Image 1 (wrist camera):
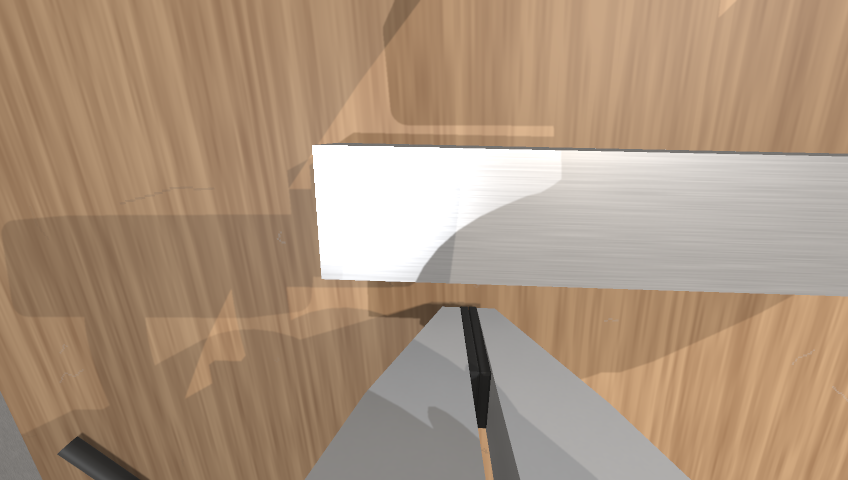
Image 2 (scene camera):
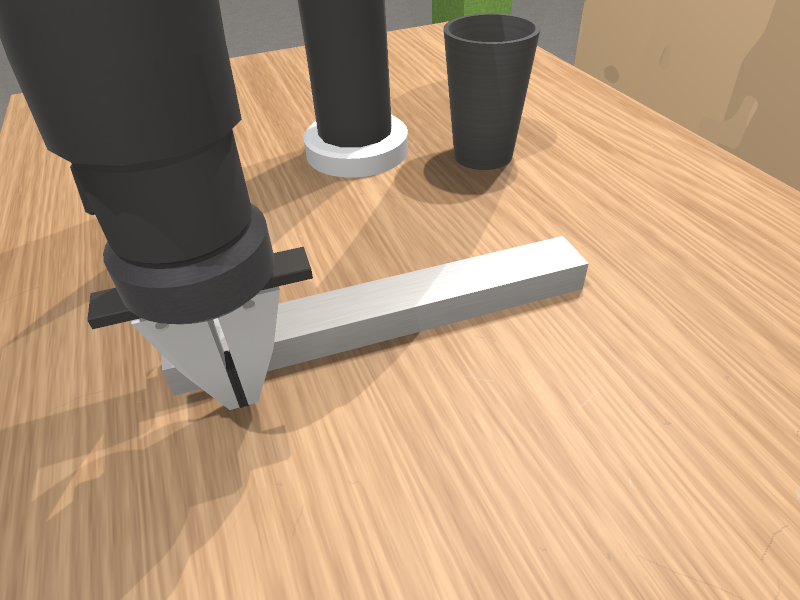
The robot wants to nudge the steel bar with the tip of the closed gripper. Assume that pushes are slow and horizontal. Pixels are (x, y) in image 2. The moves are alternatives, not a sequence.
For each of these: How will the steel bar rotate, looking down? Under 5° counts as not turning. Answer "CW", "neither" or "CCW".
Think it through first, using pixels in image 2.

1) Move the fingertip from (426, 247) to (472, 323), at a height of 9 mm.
Center of mass: (385, 308)
Looking along the push, its line passes 44 mm left of the center of mass.
Pushing on the left turns it clockwise.
Answer: CW

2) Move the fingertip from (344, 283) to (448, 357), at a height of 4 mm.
Center of mass: (385, 308)
Looking along the push, its line passes 2 mm left of the center of mass.
That leaves almost no lever to turn it.
Answer: neither

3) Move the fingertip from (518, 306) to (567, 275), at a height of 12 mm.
Center of mass: (385, 308)
Looking along the push, its line passes 50 mm right of the center of mass.
The fingertip meets that side 70° from head-on, so it slides along it, and the force ends up near the center of mass.
Answer: neither

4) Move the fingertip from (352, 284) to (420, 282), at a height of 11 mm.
Center of mass: (385, 308)
Looking along the push, its line passes 22 mm left of the center of mass.
The fingertip meets that side 72° from head-on, so it slides along it, and the force ends up near the center of mass.
Answer: neither
